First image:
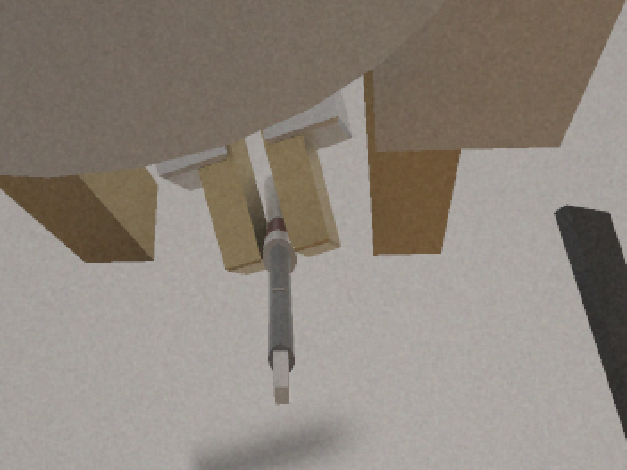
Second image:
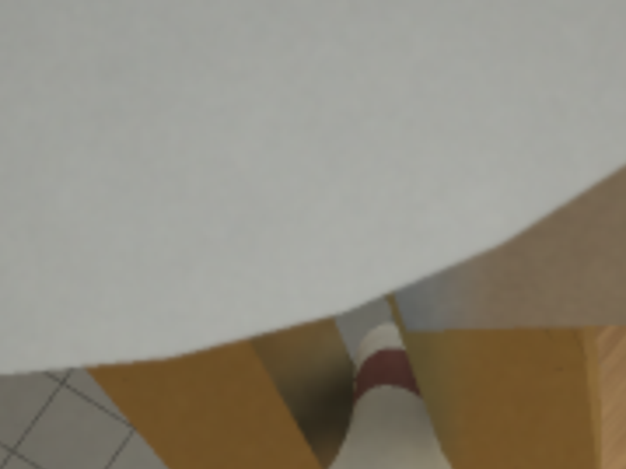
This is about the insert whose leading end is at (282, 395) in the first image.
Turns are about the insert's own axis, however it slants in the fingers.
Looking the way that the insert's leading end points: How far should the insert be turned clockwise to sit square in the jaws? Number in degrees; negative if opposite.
21

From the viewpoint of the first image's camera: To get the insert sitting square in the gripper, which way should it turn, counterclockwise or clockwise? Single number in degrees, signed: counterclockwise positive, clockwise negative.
21
